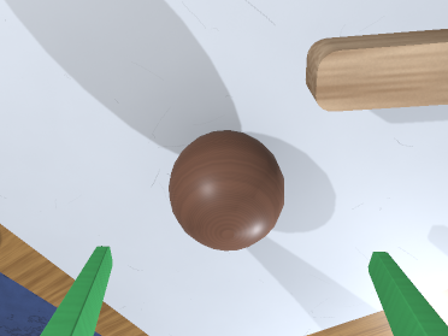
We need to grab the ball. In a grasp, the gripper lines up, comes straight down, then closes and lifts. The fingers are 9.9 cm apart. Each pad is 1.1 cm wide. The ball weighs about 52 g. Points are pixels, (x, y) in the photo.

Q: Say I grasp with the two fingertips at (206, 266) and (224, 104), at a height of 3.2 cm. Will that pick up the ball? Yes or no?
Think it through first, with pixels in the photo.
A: Way in: clear.
The fingers overlap it by 2.3 cm from their tips.
Width at the pads: 5.3 cm
Once gripped, the pads press on it about 15° from head-on.
Weight: about 52 g
Center of mass: (226, 187), 0.6 cm horizontally from the middle of where it's gripped
The pads can hold that.
Answer: Yes
